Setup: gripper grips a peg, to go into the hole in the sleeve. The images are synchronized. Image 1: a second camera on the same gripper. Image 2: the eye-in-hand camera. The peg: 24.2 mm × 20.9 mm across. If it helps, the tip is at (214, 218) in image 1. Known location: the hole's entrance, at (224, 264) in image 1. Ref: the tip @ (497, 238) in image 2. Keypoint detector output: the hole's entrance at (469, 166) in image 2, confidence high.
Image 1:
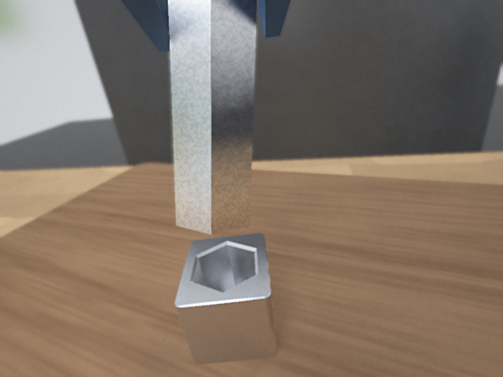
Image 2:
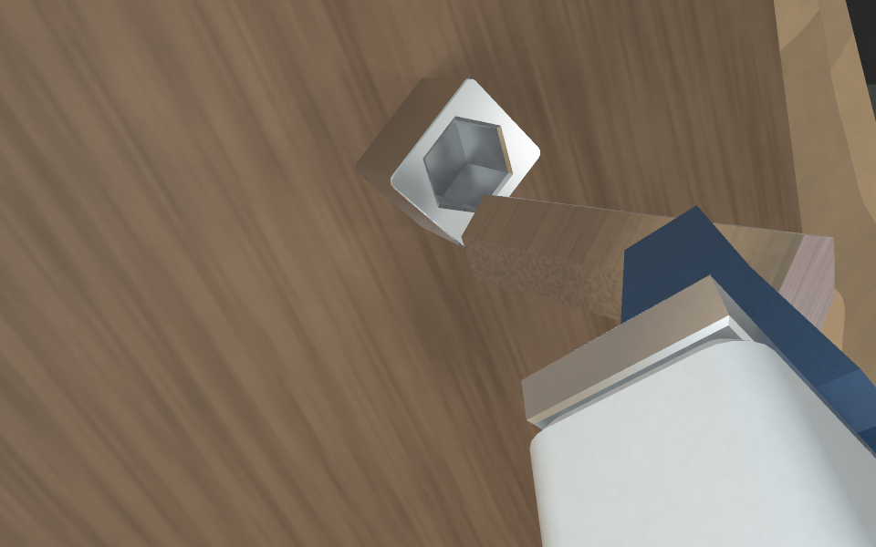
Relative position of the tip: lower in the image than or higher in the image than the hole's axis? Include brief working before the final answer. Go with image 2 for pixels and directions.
Tip at (497, 238), hole at (469, 166)
Gap along the axis ≈ 31.5 mm
Pushed straight in, it lands at (443, 215)
Its miss has a component of 54.4 px toward the bottom of the picture
Scale that way ≈ 3.46 px/mm
Offset = 54.4 / 3.46 = 15.7 mm
=> Lower

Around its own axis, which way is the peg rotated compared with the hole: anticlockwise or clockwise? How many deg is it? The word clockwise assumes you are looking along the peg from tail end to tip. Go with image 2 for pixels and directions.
Anticlockwise, 1°

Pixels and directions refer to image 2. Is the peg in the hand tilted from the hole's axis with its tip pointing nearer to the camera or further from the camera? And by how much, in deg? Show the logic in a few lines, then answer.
If it were straight, the peg would be seen about 33° from end-on
It's seen about 45° from end-on
Its tail end leans 45 - 33 = 12° further from the camera, so its tip points nearer to the camera
=> Nearer, 12°

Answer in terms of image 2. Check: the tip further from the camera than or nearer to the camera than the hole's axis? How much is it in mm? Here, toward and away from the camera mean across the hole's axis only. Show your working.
Image 2: tip at (497, 238), hole at (469, 166)
Image 1: tip at (214, 218), hole at (224, 264)
Let g be the gap along the axis, d the offset away from image 2's camera, and s the offset downward in image 2
s ≈ 15.7 mm
In image 2 it looks 11.1 mm out along the axis: 0.48 g + 0.88 d - 0.08 s = 11.1
In image 1 it looks 14.0 mm out along the axis: 0.77 g + 0.11 d - 0.63 s = 14.0
Solving: g = 31.5 mm, d = -3.1 mm
=> Nearer, 3.1 mm

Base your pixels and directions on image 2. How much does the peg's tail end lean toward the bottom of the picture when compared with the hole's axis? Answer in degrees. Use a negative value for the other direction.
-7

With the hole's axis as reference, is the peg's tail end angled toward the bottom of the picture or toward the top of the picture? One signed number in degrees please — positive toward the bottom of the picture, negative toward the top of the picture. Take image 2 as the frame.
-7
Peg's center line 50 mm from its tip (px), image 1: (214, 40)
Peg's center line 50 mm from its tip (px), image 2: (681, 274)
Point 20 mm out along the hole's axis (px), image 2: (504, 175)
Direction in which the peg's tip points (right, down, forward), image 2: [-0.62, -0.19, 0.76]
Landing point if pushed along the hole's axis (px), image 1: (230, 293)

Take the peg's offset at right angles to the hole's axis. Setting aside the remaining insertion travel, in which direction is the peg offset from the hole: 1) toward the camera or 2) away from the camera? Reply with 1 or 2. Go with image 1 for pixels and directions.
1

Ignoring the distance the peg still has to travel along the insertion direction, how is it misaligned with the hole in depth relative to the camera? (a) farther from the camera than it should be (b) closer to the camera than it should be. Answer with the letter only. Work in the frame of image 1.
b
